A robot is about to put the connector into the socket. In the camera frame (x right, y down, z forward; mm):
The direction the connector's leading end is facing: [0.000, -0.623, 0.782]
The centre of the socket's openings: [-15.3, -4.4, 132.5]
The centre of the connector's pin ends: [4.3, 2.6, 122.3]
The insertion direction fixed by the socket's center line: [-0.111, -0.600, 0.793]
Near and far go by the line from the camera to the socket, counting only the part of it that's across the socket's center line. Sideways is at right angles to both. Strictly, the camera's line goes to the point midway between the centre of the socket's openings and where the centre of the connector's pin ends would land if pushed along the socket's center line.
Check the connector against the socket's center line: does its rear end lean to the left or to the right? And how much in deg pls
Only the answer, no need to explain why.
Left, 6.5°

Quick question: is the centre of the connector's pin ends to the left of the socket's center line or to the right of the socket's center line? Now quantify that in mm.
Right, 18 mm

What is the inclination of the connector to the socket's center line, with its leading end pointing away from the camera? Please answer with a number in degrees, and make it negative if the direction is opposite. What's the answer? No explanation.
-0.9
